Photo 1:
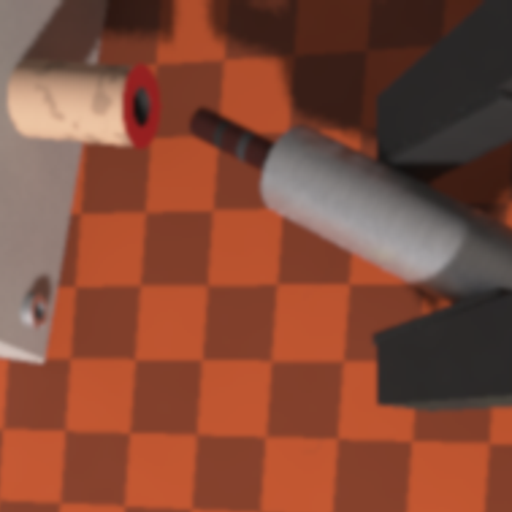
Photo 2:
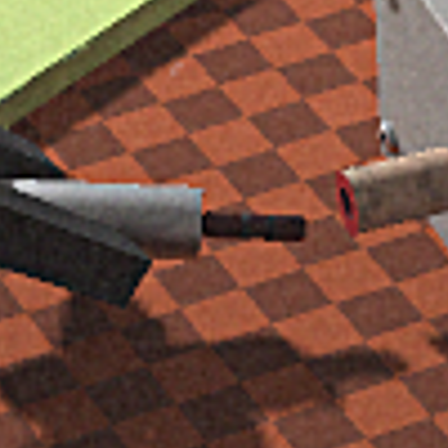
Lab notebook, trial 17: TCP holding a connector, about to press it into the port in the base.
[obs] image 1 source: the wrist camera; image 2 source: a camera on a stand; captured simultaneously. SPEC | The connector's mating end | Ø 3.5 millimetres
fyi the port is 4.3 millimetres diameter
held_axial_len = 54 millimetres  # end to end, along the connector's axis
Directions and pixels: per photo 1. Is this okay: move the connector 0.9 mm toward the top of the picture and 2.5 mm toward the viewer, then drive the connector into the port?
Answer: Not yet. Tilt the connector's tail end 17 deg toward the top of the picture and 11 deg away from the viewer, pivoting on its leading end. Then make that move, and push it straight in.
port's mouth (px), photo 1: (141, 107)
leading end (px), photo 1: (196, 120)
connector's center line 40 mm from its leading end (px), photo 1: (480, 266)
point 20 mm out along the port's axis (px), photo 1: (302, 119)
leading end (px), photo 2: (306, 229)
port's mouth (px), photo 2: (346, 203)
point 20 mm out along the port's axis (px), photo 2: (204, 237)
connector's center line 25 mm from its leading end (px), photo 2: (118, 221)
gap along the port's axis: 5.9 mm
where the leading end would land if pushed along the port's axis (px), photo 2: (347, 219)
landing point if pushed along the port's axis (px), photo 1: (151, 116)
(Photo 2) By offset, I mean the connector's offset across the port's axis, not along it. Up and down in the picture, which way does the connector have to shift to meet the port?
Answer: Up
